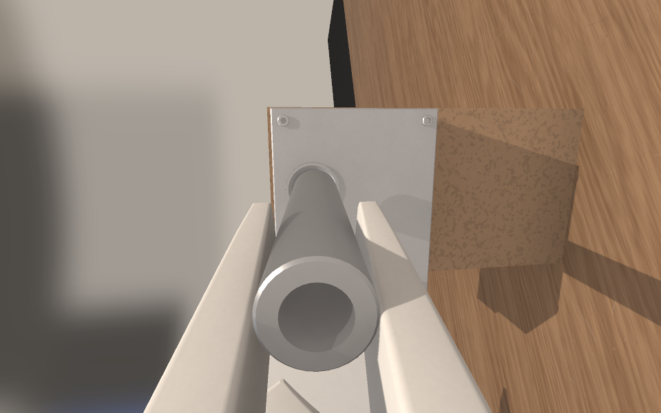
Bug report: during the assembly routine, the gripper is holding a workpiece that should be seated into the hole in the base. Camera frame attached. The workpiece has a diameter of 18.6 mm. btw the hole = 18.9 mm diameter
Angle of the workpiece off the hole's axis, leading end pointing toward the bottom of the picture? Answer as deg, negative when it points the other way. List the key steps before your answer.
Leading end at (315, 191)
50 mm back along its center line: (315, 223)
If it were straight, that would be at (332, 220)
The difference has a component of 1.6 px toward the bottom of the picture
At about 3.37 px/mm, that's 1.6 / 3.37 = 0.5 mm
Its back end leans asin(0.5 / 50) = 1° that way, so its leading end points toward the top of the picture
So: -1
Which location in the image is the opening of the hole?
(312, 189)
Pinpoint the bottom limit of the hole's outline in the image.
(312, 209)
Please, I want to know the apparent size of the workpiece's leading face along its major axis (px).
43 px
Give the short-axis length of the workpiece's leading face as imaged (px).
42 px
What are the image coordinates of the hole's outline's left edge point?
(292, 190)
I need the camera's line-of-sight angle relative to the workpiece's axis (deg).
10°
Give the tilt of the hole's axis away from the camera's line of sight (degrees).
11°
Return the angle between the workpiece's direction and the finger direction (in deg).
29°
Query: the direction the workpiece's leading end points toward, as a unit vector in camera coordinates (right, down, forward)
[-0.05, -0.22, 0.97]
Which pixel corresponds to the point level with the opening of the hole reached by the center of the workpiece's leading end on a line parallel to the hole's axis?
(312, 187)
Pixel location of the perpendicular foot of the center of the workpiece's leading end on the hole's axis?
(315, 193)
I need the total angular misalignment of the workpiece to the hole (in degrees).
6°
